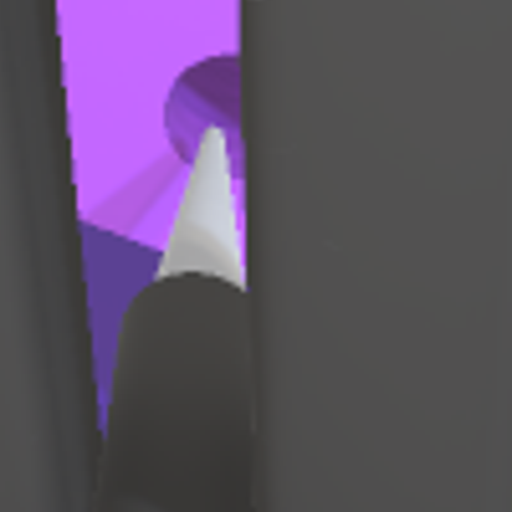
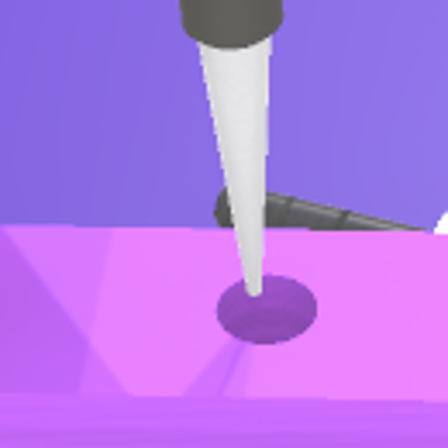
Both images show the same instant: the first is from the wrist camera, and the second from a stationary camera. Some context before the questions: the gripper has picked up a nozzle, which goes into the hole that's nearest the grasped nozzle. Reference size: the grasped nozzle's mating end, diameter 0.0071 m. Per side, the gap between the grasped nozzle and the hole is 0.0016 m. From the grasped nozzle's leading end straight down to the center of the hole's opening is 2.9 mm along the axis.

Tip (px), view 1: x=214, y=135
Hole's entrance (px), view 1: x=231, y=118
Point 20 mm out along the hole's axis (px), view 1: x=222, y=250
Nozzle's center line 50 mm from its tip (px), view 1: x=182, y=472
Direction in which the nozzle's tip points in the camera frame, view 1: [0.00, -0.60, 0.80]
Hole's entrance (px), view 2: x=266, y=309
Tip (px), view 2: x=254, y=291
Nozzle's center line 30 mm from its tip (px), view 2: x=234, y=46
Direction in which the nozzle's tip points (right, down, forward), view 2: [0.05, 0.81, 0.59]
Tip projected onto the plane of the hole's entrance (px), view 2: x=255, y=312
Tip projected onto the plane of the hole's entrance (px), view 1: x=215, y=118
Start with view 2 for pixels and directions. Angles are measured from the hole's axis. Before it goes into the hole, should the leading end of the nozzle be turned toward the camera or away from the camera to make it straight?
away
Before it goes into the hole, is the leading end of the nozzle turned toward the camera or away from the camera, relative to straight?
toward
